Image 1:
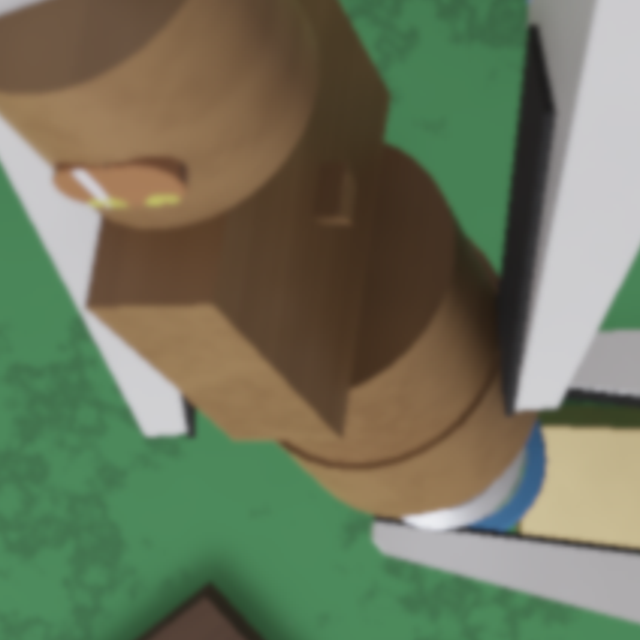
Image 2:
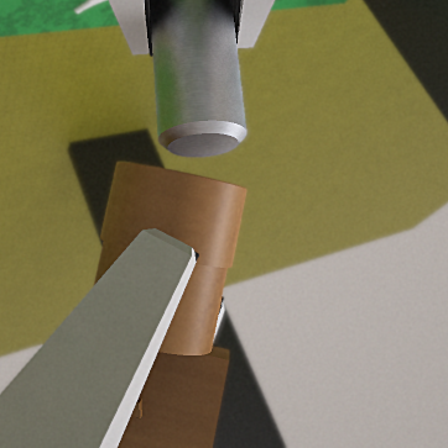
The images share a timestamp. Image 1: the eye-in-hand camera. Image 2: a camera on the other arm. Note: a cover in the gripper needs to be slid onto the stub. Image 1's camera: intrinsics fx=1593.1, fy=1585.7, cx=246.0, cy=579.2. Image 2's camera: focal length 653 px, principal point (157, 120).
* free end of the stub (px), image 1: (438, 445)
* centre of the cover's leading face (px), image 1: (415, 396)
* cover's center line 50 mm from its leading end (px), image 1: (253, 188)
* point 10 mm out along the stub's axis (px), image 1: (433, 442)
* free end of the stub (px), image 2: (203, 145)
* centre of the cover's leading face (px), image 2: (181, 174)
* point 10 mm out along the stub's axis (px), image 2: (206, 190)
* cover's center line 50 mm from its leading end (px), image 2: (133, 408)
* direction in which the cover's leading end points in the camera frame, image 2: [0.21, -0.97, 0.12]
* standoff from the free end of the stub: 5.3 mm
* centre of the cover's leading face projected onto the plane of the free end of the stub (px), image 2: (180, 152)
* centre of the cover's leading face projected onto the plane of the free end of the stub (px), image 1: (418, 399)

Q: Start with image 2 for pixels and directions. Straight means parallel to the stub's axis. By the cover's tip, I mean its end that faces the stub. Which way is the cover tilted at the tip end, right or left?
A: Right

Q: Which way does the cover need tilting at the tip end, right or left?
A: Left

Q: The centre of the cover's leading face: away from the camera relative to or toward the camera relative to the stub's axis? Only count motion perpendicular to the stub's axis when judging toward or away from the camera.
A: away

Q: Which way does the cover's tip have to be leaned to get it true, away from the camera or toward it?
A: Away

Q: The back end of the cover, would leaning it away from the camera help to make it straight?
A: No
